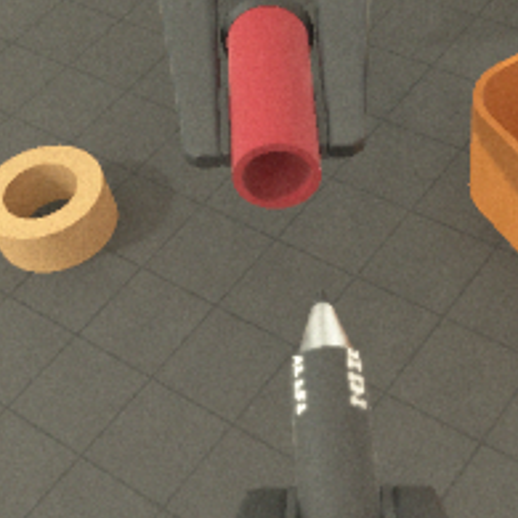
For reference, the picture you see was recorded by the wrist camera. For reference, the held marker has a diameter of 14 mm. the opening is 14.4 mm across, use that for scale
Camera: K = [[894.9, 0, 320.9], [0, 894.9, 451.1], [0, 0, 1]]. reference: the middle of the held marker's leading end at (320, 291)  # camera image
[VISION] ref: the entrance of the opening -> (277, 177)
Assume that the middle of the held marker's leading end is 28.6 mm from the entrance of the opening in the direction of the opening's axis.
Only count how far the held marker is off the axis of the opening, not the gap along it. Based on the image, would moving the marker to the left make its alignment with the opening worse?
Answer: No
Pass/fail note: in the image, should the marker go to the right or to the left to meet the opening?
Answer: To the left
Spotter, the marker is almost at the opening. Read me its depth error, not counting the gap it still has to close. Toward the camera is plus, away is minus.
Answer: -1.7 mm
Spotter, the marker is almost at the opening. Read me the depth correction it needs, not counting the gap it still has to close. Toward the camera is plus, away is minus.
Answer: +1.7 mm
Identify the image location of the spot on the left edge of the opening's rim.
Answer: (242, 180)
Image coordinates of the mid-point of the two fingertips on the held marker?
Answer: (339, 494)
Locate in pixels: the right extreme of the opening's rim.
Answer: (311, 174)
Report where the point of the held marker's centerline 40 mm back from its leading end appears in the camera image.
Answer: (337, 478)
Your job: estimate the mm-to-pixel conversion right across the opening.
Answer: 4.9
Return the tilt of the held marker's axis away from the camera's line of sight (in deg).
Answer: 53 degrees
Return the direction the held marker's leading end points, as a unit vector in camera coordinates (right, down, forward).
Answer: [-0.07, -0.89, 0.46]
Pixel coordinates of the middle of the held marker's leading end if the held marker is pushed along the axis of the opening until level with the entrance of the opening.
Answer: (310, 181)
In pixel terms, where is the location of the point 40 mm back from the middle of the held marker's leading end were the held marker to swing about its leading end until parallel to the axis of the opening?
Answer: (337, 478)
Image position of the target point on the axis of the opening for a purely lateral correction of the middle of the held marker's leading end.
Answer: (284, 289)
